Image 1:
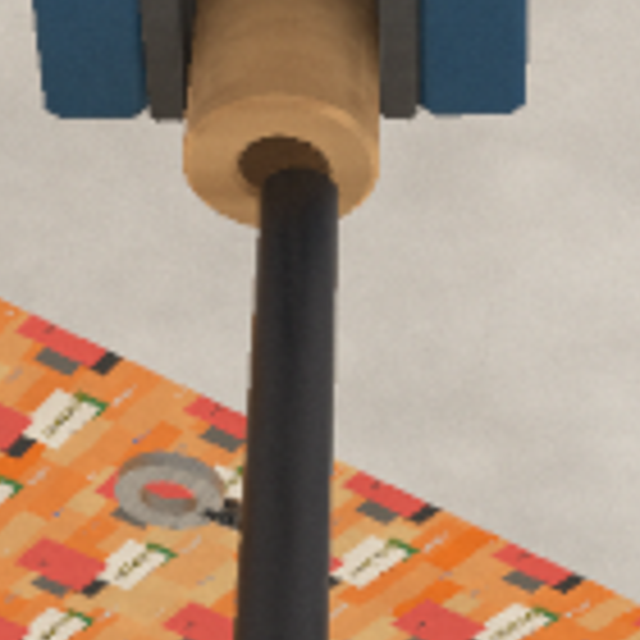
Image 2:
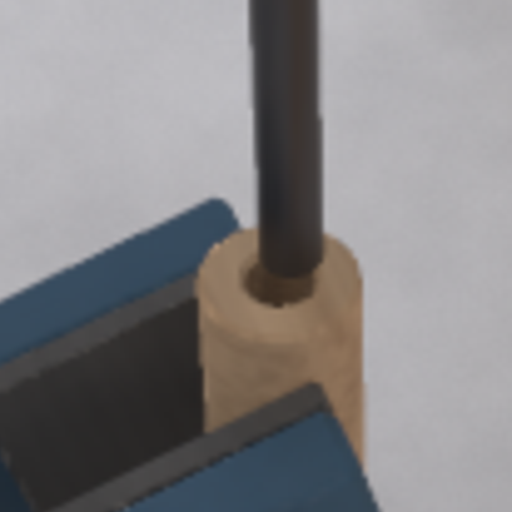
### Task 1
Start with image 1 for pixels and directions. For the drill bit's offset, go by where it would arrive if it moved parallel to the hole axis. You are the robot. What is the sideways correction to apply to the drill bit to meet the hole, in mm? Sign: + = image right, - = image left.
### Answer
-1 mm
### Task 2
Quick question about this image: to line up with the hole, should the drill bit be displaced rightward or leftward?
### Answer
It should be displaced leftward.
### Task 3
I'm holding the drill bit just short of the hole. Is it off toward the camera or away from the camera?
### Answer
It's off away from the camera.
